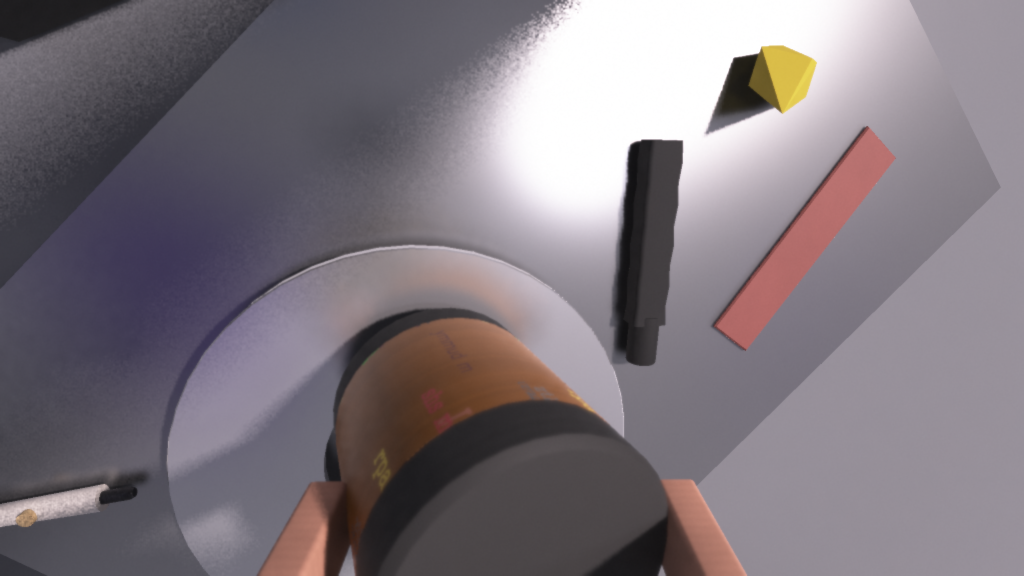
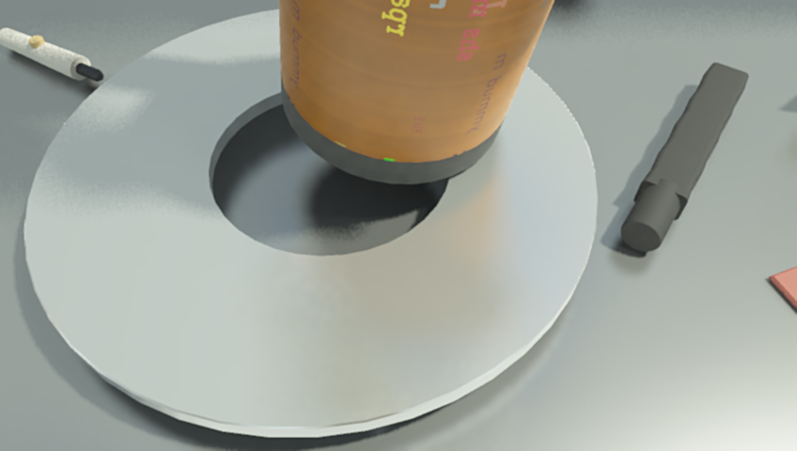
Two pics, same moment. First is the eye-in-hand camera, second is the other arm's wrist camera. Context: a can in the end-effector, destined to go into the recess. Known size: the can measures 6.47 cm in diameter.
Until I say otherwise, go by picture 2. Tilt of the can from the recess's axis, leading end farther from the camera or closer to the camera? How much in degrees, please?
8° farther
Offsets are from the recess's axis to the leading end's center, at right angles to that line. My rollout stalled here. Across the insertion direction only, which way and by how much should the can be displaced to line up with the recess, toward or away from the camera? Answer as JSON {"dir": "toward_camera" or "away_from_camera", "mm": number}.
{"dir": "toward_camera", "mm": 18}
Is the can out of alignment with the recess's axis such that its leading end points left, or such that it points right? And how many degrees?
7° left
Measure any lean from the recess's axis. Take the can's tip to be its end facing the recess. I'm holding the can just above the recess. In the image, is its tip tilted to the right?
No
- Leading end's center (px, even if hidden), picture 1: (437,399)
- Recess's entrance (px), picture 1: (426,460)
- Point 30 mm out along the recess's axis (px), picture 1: (432,519)
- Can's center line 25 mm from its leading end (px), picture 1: (459,441)
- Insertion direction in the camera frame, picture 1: [-0.22, -0.26, 0.94]
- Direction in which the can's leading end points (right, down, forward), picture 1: [-0.39, -0.27, 0.88]
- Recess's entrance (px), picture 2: (331,158)
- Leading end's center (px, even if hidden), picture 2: (393,98)
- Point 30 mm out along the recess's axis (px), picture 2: (321,71)
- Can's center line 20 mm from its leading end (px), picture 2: (403,46)
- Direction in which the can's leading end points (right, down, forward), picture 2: [-0.14, 0.52, 0.84]
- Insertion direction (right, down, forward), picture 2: [-0.01, 0.63, 0.78]
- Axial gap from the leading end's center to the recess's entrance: 6 mm
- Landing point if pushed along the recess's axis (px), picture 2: (393,112)
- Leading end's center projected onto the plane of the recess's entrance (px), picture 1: (435,391)
